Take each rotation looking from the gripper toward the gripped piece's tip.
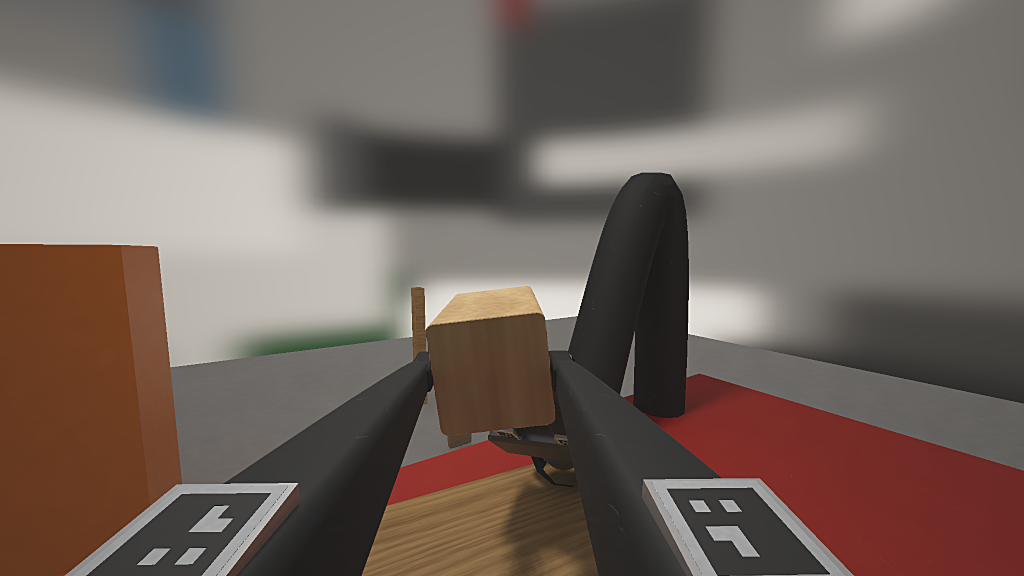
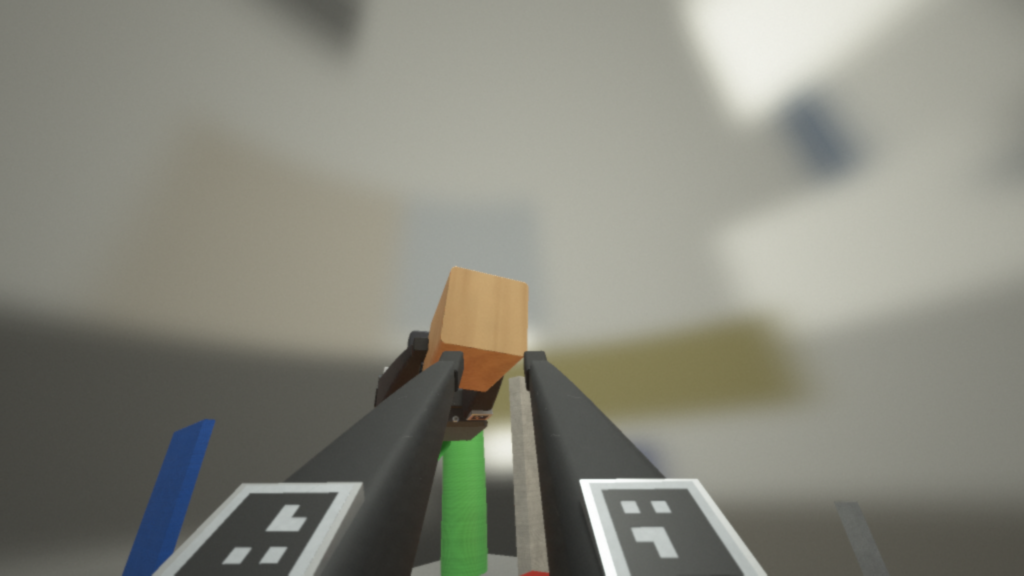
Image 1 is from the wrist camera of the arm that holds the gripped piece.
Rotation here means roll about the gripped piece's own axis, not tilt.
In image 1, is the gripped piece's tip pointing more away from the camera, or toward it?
away
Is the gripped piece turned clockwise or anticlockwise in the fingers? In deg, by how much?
anticlockwise, 7 deg
